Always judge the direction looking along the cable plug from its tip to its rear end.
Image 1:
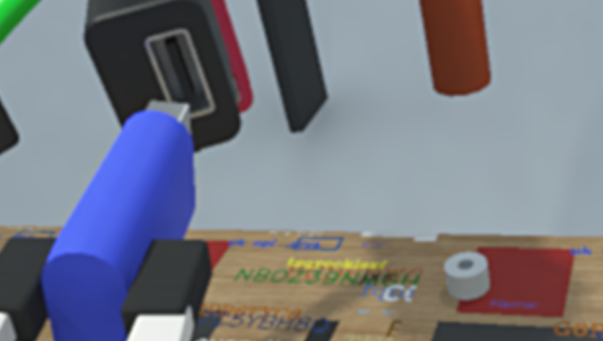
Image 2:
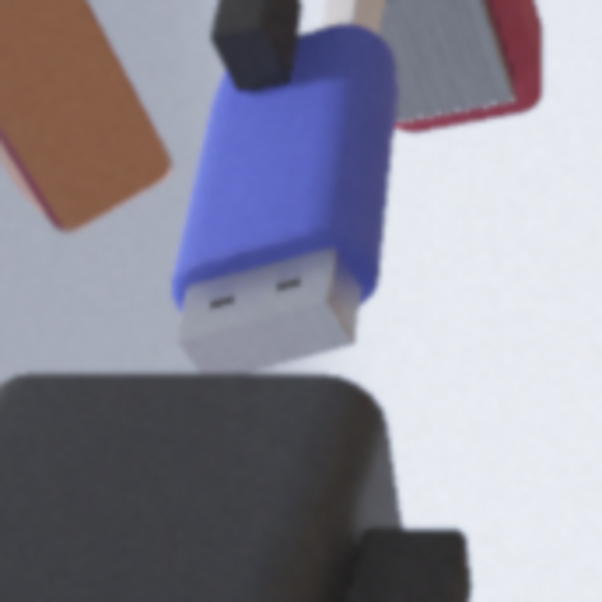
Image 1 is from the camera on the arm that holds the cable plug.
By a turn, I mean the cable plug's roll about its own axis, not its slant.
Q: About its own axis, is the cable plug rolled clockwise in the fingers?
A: No
